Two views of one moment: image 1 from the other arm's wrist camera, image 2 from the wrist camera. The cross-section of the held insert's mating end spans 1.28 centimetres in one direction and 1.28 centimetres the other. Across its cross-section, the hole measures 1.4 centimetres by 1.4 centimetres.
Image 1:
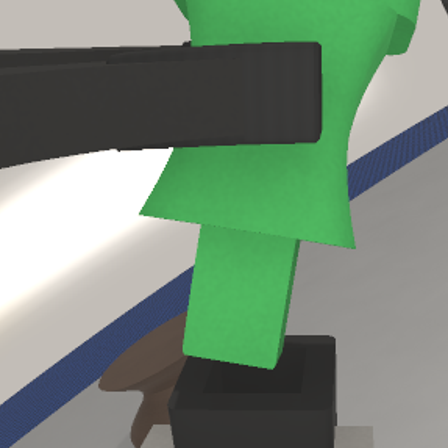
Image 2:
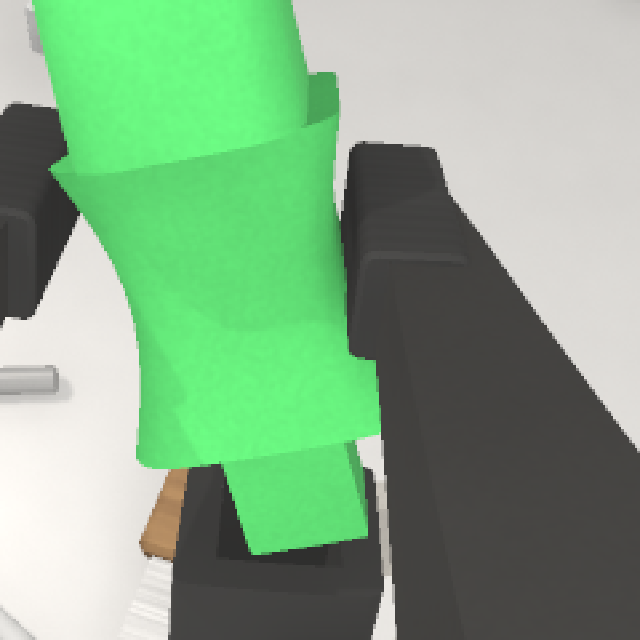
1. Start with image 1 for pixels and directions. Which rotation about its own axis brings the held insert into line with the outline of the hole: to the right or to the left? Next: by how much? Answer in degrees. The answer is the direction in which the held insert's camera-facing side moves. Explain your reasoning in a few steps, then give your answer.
Across its tip, its midline runs from (193, 348) to (276, 362)
Matched to the hole, that would run from (193, 348) to (276, 362)
So it's rolled about 0°
=> 0°
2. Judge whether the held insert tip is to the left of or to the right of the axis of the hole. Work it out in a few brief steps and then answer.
Tip at (234, 355), hole at (257, 369)
Gap along the axis ≈ 4.0 mm
Pushed straight in, it lands at (236, 379)
Its miss has a component of 21.3 px to the left
Scale that way ≈ 6.78 px/mm
Offset = 21.3 / 6.78 = 3.1 mm
=> Left
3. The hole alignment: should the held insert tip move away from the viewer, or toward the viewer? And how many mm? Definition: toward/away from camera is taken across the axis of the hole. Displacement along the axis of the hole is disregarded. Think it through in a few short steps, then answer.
Image 1: tip at (234, 355), hole at (257, 369)
Image 2: tip at (311, 516), hole at (280, 522)
Let g be the gap along the axis, d the offset away from image 1's camera, and s the offset to the right in image 1
s ≈ -3.1 mm
In image 1 it looks 2.3 mm out along the axis: 0.88 g + 0.47 d + 0.01 s = 2.3
In image 2 it looks 3.3 mm across the axis (right is positive): -0.97 d - 0.24 s = 3.3
Solving: g = 4.1 mm, d = -2.6 mm
=> Away, 2.6 mm
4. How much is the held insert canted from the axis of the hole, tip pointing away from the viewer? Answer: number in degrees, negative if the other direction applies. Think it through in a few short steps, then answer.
If it were straight, the held insert would be seen about 63° from end-on
It's seen about 80° from end-on
Its back end leans 80 - 63 = 17° away from the viewer, so its tip points toward the viewer
=> -17
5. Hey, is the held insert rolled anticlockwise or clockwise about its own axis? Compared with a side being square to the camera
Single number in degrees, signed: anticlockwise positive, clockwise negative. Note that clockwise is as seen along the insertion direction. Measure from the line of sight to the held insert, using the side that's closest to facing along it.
-7
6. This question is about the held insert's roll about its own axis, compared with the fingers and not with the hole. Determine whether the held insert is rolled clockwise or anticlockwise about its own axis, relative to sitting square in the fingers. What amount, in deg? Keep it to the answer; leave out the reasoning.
Clockwise, 2°
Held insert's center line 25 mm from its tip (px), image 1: (262, 179)
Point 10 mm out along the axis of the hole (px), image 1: (252, 307)
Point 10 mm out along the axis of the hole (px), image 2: (288, 462)
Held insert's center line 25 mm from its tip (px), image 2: (258, 329)
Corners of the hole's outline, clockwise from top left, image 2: (224, 478), (339, 487), (342, 567), (215, 557)
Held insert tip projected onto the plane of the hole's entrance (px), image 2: (307, 539)
